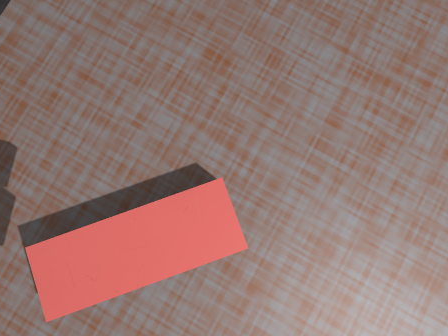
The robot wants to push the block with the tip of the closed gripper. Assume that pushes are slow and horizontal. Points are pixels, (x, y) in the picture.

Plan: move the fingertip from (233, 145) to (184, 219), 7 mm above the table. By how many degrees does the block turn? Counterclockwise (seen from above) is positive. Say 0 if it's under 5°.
-12
